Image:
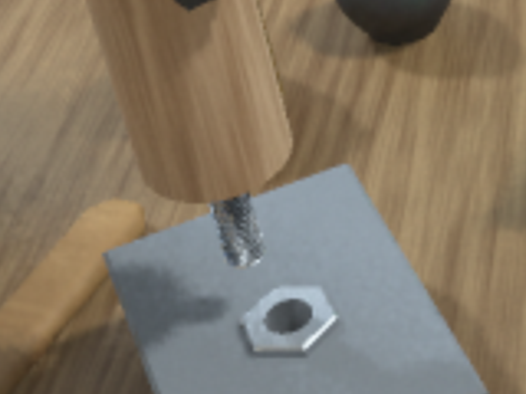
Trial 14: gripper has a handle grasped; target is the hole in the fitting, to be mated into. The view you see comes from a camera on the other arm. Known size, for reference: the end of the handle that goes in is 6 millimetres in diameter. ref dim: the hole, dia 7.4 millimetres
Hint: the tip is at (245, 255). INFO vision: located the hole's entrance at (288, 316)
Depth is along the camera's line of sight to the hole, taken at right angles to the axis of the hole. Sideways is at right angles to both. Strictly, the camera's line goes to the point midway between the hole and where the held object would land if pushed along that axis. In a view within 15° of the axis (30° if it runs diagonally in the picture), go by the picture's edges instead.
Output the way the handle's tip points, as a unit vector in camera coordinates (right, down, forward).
[0.03, 0.75, 0.66]
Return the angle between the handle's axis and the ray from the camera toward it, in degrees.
48
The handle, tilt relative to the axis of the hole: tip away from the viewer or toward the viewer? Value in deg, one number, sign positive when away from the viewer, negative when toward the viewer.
2
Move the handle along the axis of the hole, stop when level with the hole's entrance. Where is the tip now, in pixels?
(260, 300)
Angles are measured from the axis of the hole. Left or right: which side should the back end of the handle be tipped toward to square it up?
Left
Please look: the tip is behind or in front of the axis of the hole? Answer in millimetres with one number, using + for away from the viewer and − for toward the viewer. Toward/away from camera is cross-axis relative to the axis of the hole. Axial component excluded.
5.4
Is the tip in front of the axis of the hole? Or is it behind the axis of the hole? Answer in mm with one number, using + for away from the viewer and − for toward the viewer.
5.4
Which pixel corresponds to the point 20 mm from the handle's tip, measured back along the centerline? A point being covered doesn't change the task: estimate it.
(216, 153)
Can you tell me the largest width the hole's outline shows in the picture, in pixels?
51
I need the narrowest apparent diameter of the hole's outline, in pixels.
33
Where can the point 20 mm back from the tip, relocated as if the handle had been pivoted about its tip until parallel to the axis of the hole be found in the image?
(211, 151)
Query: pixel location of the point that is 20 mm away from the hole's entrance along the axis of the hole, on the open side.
(256, 217)
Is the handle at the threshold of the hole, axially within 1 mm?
no
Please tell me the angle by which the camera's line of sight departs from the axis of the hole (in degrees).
47
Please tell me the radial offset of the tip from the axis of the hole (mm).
6.2
